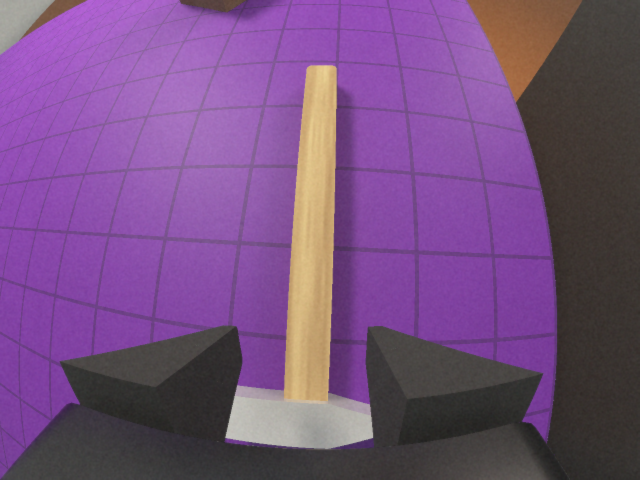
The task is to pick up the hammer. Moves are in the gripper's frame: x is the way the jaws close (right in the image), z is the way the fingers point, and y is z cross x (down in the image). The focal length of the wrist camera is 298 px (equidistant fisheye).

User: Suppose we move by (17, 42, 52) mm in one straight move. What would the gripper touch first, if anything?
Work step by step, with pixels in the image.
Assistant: Path of the gripper's tip: (302, 346) to (342, 354)
Height above the table: 67 mm to 2 mm
After 48 mm, a finger hits the hammer at (285, 366).
Answer: The hammer
